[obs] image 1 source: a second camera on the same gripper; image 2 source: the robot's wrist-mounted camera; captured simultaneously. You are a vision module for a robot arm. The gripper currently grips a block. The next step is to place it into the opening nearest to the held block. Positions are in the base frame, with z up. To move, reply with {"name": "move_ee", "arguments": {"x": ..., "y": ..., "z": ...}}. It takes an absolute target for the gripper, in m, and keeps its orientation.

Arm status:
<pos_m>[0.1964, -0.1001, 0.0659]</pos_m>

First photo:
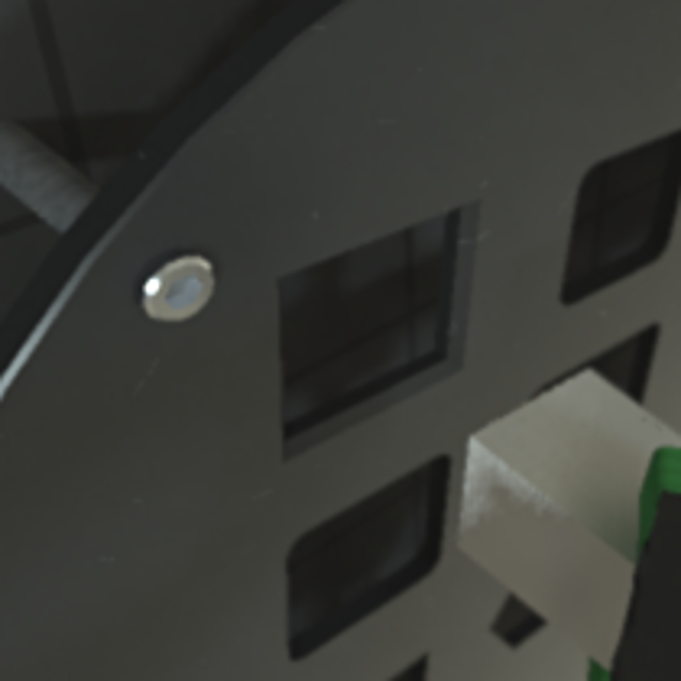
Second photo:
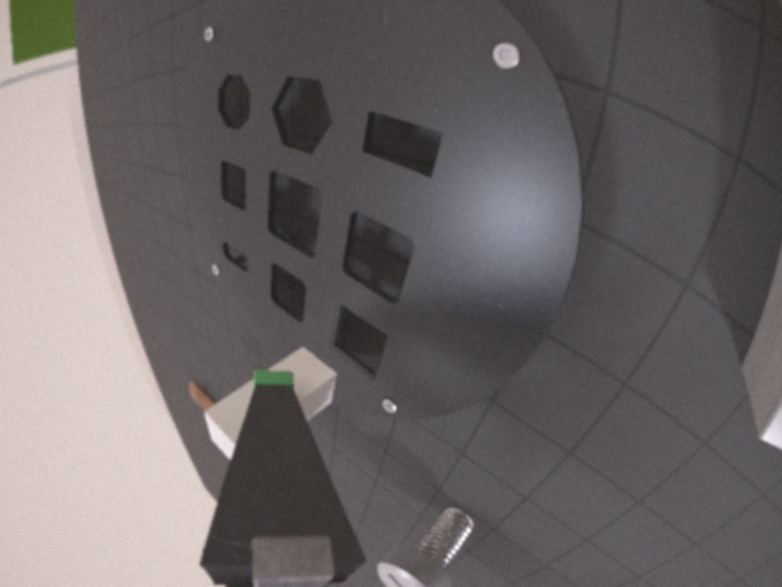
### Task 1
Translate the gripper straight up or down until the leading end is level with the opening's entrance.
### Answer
{"name": "move_ee", "arguments": {"x": 0.1964, "y": -0.1001, "z": 0.0432}}
